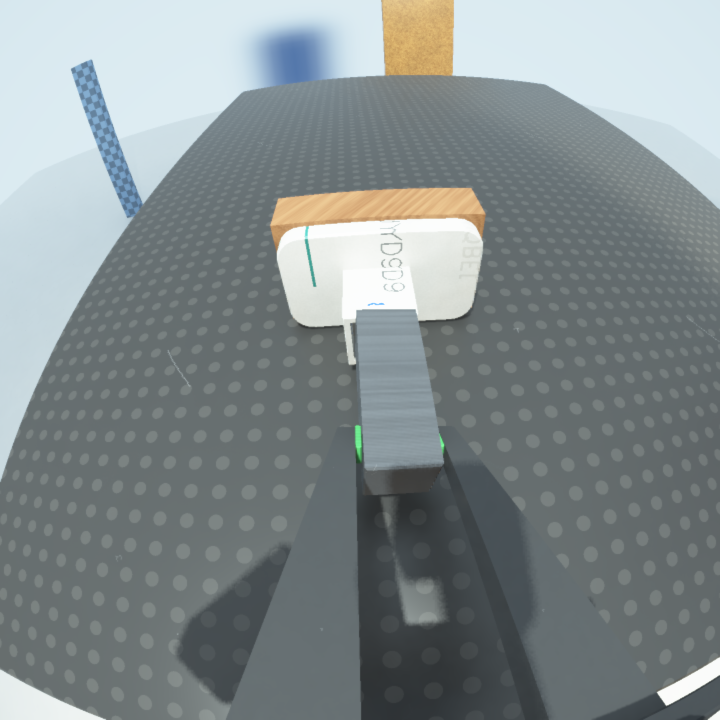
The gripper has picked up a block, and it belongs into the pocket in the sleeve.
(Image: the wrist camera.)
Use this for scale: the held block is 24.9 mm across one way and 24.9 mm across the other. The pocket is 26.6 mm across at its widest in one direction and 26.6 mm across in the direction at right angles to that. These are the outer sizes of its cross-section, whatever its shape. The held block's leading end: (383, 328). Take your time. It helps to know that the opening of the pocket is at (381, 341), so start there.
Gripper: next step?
Roll the block 5° counterclockwise, as seen from its tail end. Move the block 1.7 mm left and 9.9 mm away from the camera. Then push it straight in.
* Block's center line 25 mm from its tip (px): (389, 374)
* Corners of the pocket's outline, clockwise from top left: (349, 322), (411, 319), (409, 357), (354, 361)
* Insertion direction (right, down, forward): [-0.03, -0.78, 0.63]
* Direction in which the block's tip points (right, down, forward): [-0.04, -0.78, 0.63]
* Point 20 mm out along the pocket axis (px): (384, 376)
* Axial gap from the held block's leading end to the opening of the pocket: 1.3 mm
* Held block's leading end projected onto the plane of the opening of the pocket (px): (383, 326)
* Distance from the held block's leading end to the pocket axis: 10.0 mm
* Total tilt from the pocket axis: 1°
